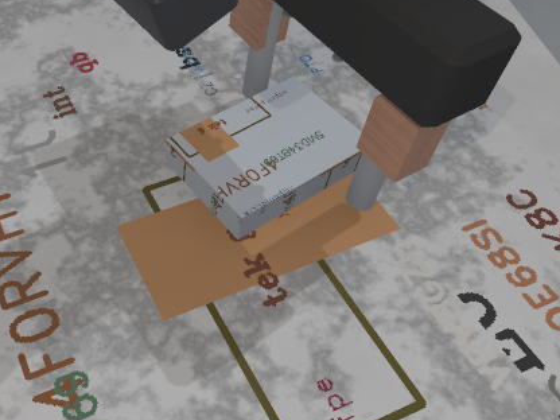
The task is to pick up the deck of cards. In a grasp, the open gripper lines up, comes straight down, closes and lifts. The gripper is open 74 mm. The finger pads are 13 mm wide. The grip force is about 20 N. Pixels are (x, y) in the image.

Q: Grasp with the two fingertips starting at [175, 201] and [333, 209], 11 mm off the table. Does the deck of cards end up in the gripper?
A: No
